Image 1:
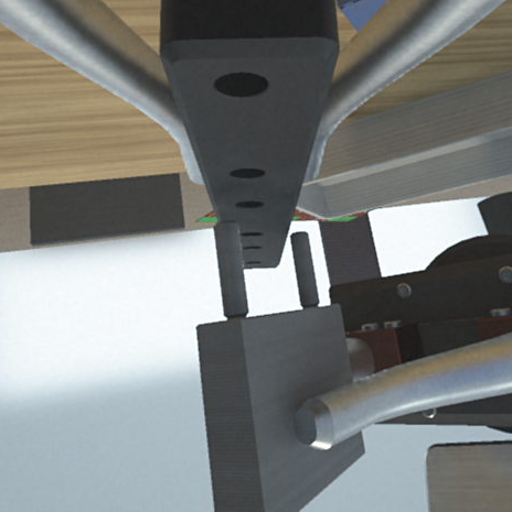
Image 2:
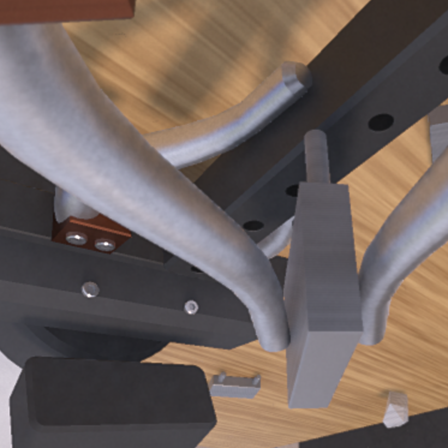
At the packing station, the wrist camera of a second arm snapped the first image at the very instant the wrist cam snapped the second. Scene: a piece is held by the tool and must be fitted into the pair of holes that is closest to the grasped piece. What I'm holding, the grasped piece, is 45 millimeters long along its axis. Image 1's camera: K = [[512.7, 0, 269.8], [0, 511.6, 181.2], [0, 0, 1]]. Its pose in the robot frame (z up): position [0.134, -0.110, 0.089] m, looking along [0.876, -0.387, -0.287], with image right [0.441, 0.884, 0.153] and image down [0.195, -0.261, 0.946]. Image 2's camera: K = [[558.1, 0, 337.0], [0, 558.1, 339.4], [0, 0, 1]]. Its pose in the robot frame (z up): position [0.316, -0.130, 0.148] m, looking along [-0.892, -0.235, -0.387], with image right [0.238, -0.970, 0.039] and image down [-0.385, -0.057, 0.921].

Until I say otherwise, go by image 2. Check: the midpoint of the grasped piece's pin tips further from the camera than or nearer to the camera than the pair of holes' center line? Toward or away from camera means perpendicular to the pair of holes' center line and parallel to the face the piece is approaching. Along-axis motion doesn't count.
further
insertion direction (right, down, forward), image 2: [-0.12, -0.94, 0.31]
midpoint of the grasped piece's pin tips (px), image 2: (307, 182)
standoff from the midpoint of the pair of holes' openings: 2.7 mm
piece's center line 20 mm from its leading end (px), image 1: (281, 335)
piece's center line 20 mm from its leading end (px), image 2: (312, 260)
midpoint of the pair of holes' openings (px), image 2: (335, 159)
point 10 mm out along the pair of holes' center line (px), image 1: (252, 270)
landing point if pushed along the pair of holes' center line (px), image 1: (265, 213)
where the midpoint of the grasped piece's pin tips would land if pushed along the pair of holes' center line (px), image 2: (305, 171)
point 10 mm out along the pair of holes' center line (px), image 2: (341, 200)
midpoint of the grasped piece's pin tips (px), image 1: (266, 227)

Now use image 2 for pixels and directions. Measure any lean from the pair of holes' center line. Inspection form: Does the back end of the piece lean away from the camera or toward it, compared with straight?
The back end leans 6.0° toward the camera.

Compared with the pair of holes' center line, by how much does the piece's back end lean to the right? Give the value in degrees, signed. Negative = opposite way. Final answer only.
-2.5
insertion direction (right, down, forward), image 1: [-0.04, -0.95, 0.29]
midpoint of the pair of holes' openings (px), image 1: (250, 221)

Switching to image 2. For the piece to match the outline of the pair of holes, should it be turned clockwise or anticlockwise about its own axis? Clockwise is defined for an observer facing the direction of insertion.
clockwise

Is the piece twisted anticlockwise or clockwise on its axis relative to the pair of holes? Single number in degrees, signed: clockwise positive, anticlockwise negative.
-32.0

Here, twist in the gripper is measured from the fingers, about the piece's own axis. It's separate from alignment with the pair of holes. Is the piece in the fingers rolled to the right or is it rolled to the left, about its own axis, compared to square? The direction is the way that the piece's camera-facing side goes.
right

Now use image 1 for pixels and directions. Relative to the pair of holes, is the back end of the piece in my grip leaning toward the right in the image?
Yes

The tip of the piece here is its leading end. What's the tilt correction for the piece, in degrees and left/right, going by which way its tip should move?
5.9° right
